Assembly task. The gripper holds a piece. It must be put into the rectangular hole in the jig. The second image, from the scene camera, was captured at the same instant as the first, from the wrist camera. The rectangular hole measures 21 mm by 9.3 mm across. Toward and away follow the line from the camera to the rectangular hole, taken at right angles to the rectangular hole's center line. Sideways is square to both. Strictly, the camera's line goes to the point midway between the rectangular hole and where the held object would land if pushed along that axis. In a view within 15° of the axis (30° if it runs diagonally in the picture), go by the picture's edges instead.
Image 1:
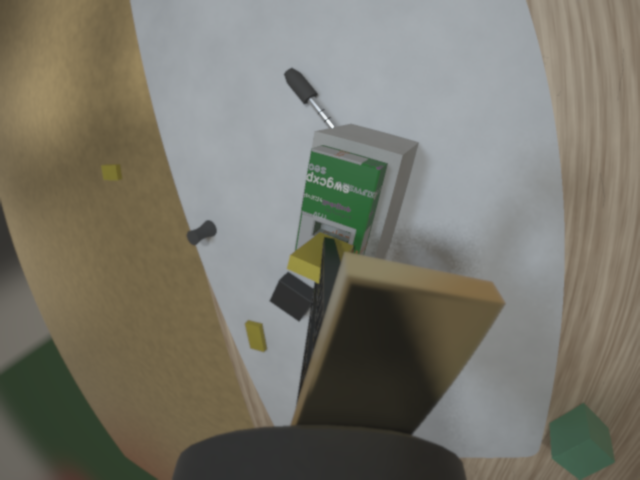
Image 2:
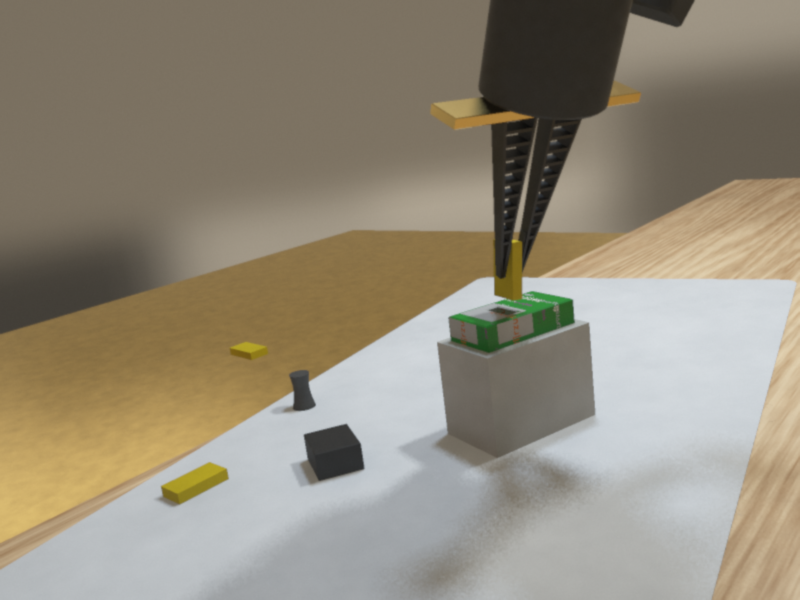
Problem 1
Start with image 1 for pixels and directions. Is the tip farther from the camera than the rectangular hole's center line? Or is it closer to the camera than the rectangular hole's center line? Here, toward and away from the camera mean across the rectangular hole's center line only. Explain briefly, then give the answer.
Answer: Image 1: tip at (334, 244), rectangular hole at (330, 234)
Image 2: tip at (508, 297), rectangular hole at (502, 310)
Let g be the gap along the axis, d the offset away from image 1's camera, and s the offset downward in image 1
s ≈ 5.2 mm
In image 1 it looks 2.0 mm out along the axis: 0.52 g + 0.86 d - 0.02 s = 2.0
In image 2 it looks 7.7 mm out along the axis: 0.96 g - 0.05 d - 0.27 s = 7.7
Solving: g = 9.3 mm, d = -3.2 mm
Answer: Closer

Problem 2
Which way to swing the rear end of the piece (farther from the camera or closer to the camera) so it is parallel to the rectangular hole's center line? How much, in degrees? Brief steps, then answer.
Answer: Tip at (334, 244)
30 mm back along its center line: (312, 266)
If it were straight, that would be at (309, 270)
The difference has a component of 4.5 px closer to the camera
At about 1.81 px/mm, that's 4.5 / 1.81 = 2.5 mm
Its rear end leans asin(2.5 / 30) = 5° that way, so its tip points farther from the camera
Answer: Farther, 5 degrees
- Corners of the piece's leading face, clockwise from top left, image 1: (319, 231), (353, 245), (349, 257), (316, 244)
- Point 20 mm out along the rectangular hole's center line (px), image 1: (315, 249)
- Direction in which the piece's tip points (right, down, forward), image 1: [0.37, -0.30, 0.88]
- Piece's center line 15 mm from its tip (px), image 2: (507, 273)
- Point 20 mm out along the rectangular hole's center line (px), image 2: (499, 279)
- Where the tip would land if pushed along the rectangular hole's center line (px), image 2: (509, 311)
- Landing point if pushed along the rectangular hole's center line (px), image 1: (340, 238)

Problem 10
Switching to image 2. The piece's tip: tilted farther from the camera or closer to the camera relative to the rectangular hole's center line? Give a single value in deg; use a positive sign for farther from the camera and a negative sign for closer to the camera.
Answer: -2

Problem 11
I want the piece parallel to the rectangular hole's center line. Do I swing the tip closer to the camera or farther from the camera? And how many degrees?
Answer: Farther, 2 degrees
